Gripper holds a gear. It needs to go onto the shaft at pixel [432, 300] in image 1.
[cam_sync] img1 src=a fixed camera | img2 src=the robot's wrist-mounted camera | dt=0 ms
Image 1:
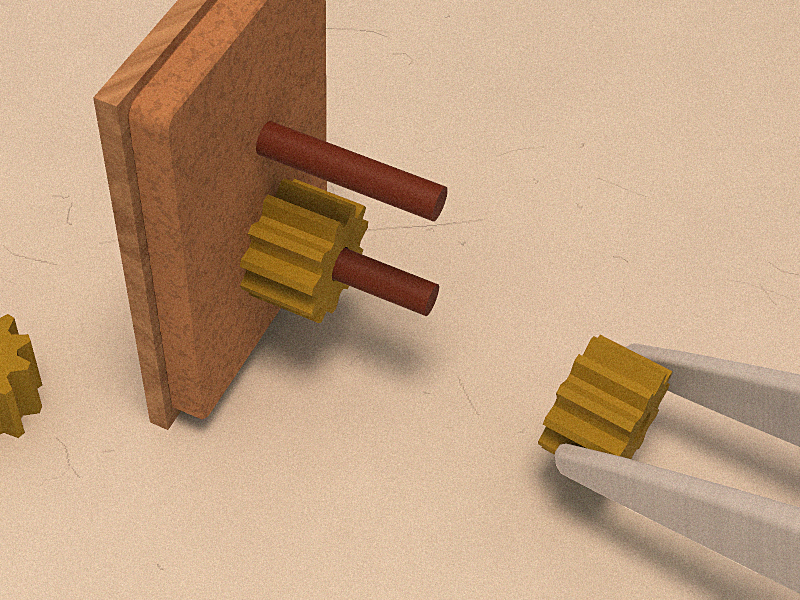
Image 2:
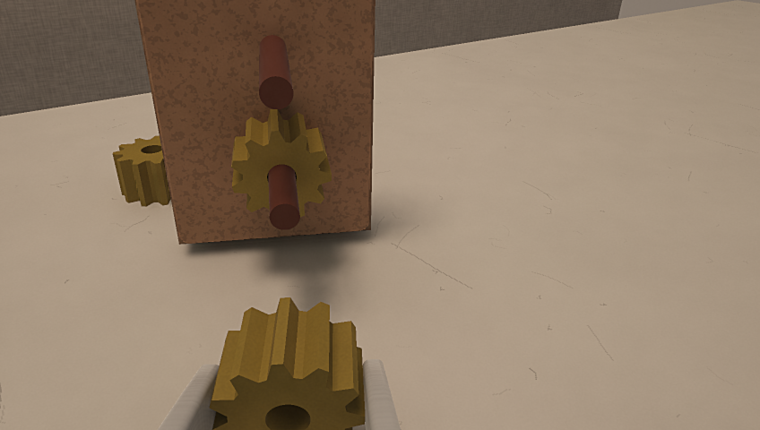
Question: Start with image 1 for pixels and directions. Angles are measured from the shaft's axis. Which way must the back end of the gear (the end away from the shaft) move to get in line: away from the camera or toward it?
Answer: Away from the camera
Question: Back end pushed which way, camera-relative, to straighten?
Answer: Away from the camera.
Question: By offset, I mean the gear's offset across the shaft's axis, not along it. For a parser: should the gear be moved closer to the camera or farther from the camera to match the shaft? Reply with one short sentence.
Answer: It should be moved closer to the camera.
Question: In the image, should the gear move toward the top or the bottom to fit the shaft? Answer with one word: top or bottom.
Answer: top
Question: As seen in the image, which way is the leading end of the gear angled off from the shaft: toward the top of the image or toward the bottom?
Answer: top
